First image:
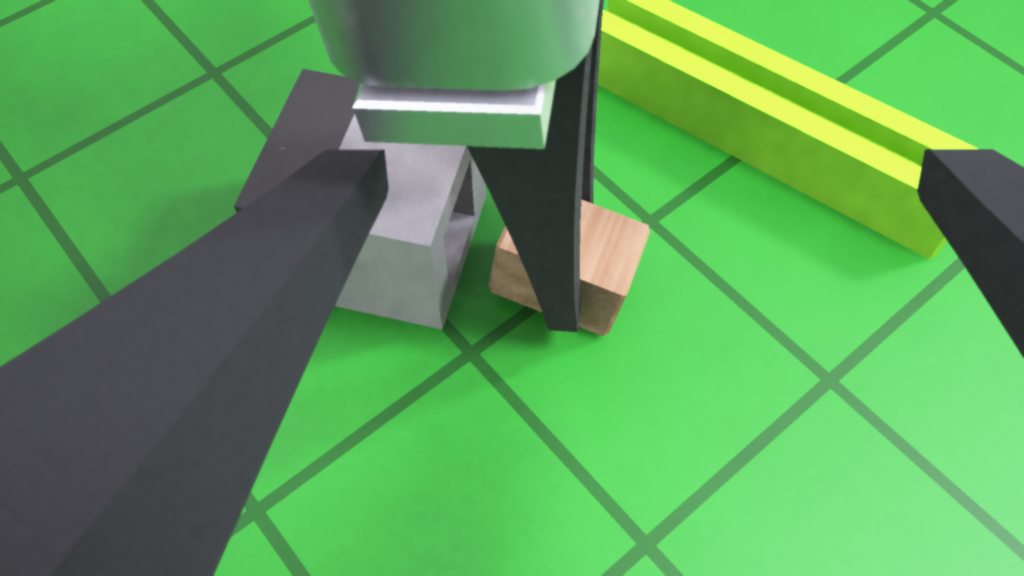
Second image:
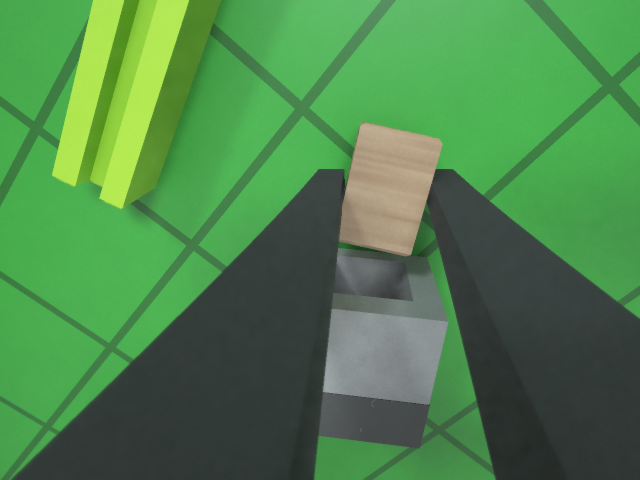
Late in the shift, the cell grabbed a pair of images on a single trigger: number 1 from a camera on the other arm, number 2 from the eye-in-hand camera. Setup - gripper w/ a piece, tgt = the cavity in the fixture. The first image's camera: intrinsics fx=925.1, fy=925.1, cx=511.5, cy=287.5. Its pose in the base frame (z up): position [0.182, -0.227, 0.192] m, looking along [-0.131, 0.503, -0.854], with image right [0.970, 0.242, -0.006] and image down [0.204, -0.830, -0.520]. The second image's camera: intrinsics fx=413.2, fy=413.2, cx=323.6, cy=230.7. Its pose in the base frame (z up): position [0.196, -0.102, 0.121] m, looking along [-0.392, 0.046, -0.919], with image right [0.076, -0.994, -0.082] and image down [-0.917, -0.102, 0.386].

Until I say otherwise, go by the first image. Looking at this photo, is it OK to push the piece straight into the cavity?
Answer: No. Swing the piece's rear end 10° toward the top of the picture and 2° toward the viewer, pivoting on its leading end. Move the piece 1.9 mm toward the viewer. Then guide it straight in.
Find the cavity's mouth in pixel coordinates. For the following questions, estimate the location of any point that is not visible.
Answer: (460, 226)
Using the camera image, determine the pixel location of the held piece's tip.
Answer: (506, 235)
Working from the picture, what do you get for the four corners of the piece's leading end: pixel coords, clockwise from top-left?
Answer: (525, 184), (515, 227), (488, 285), (496, 244)
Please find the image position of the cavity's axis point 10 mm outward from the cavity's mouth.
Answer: (501, 234)
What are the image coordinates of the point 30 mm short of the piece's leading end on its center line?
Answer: (628, 282)
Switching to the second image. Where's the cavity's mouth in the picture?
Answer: (369, 276)
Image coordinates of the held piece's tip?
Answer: (370, 238)
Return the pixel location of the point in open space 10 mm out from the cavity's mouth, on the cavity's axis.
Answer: (374, 244)
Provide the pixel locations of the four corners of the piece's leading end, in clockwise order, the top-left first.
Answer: (340, 223), (398, 236), (405, 256), (338, 241)
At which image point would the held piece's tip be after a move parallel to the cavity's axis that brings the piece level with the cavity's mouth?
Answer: (366, 273)
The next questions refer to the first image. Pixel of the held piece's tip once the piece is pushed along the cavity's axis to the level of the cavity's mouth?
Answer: (461, 226)
